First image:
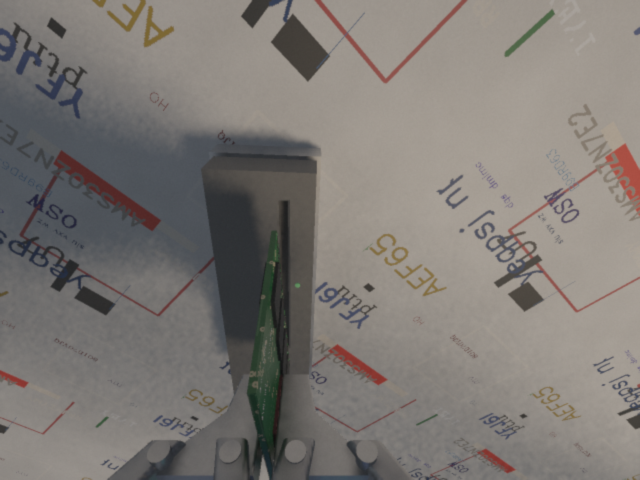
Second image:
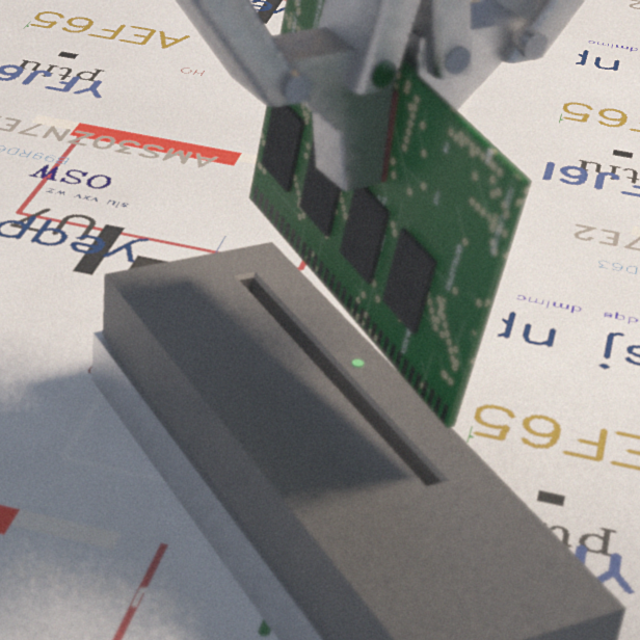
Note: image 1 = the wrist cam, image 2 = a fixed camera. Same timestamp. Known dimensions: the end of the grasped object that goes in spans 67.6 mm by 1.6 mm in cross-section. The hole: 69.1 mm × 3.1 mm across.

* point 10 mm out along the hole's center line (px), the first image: [281, 301]
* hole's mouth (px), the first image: [284, 284]
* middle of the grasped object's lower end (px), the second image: [344, 305]
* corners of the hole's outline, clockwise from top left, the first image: [278, 201], [287, 201], [289, 347], [281, 346]
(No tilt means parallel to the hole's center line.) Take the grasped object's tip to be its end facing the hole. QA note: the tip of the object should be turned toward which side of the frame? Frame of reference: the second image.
Right
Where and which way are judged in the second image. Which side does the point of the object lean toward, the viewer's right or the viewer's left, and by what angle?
The viewer's left, 5°
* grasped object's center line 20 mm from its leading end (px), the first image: [278, 360]
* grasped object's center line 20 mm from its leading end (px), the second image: [367, 210]
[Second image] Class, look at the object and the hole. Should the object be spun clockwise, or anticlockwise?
clockwise
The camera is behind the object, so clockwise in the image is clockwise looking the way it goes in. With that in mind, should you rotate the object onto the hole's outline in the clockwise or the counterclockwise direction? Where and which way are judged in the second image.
Rotate it in the clockwise direction.
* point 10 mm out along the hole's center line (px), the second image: [338, 322]
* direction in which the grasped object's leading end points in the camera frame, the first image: [-0.03, -0.60, 0.80]
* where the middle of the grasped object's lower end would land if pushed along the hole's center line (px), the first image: [285, 284]
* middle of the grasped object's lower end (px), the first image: [282, 309]
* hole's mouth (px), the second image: [333, 370]
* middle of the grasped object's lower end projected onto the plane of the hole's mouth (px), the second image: [336, 369]
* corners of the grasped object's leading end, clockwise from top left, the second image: [251, 202], [259, 201], [450, 422], [442, 424]
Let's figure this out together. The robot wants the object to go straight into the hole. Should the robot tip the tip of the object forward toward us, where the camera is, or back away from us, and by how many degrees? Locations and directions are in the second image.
Forward toward us, 5 degrees.
